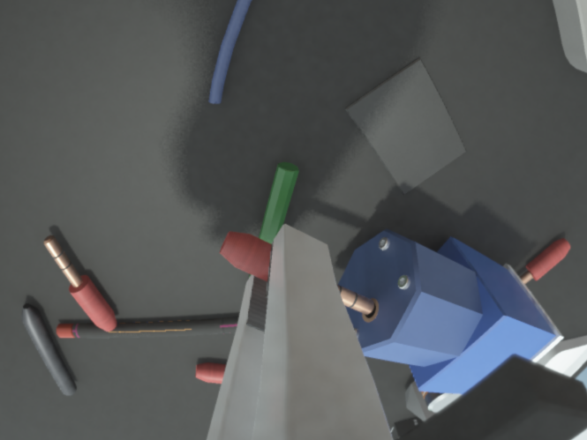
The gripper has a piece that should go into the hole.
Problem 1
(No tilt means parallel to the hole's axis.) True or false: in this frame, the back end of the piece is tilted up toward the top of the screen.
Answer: True
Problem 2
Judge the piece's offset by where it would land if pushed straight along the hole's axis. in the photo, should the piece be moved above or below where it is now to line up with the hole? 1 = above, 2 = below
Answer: 2
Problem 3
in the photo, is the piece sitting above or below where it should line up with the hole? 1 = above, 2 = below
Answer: 1
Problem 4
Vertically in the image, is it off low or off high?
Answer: High
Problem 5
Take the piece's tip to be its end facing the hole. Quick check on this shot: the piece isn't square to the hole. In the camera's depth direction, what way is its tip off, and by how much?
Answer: Toward the camera, 8°
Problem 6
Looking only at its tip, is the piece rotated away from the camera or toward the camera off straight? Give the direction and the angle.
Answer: Toward the camera, 8°
